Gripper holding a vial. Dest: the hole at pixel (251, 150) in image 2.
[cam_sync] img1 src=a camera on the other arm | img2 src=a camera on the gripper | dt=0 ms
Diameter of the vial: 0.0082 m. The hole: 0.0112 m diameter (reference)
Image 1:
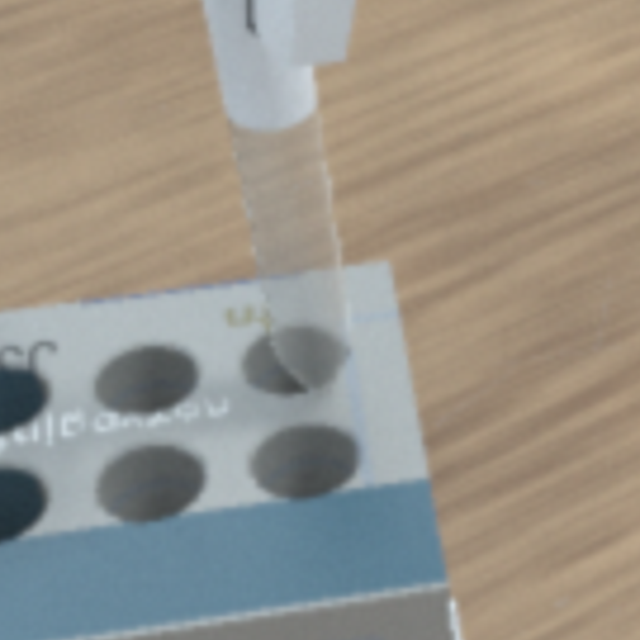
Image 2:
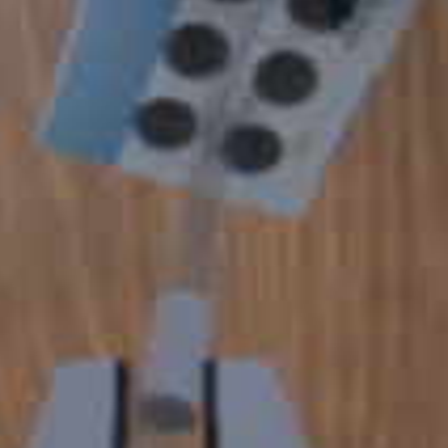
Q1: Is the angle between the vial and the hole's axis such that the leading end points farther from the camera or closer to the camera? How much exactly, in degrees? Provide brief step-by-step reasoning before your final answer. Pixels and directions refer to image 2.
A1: Leading end at (213, 153)
50 mm back along its center line: (175, 359)
If it were straight, that would be at (209, 370)
The difference has a component of 9.7 px closer to the camera
At about 4.56 px/mm, that's 9.7 / 4.56 = 2.1 mm
Its back end leans asin(2.1 / 50) = 2° that way, so its leading end points farther from the camera
Final answer: Farther, 2°
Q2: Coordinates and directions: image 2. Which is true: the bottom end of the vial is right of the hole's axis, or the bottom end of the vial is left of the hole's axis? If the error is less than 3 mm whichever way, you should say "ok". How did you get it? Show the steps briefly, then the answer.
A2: Leading end at (213, 153), hole at (251, 150)
Gap along the axis ≈ 0.3 mm
Pushed straight in, it lands at (213, 152)
Its miss has a component of 38.4 px left
Scale that way ≈ 5.63 px/mm
Offset = 38.4 / 5.63 = 6.8 mm
Final answer: Left
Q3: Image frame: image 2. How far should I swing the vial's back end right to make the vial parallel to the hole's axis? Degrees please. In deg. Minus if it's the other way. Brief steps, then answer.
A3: Leading end at (213, 153)
50 mm back along its center line: (175, 359)
If it were straight, that would be at (209, 370)
The difference has a component of 32.8 px left
At about 7.09 px/mm, that's 32.8 / 7.09 = 4.6 mm
Its back end leans asin(4.6 / 50) = 5° that way, so its leading end points right
Final answer: 5
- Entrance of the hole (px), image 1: (292, 357)
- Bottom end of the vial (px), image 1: (322, 390)
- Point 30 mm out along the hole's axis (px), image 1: (252, 130)
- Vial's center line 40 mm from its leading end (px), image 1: (270, 101)
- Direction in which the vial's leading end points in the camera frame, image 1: [-0.01, 0.61, 0.79]
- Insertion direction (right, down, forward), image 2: [0.05, -0.61, 0.79]
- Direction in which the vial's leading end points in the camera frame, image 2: [0.14, -0.58, 0.80]
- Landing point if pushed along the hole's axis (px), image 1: (322, 391)
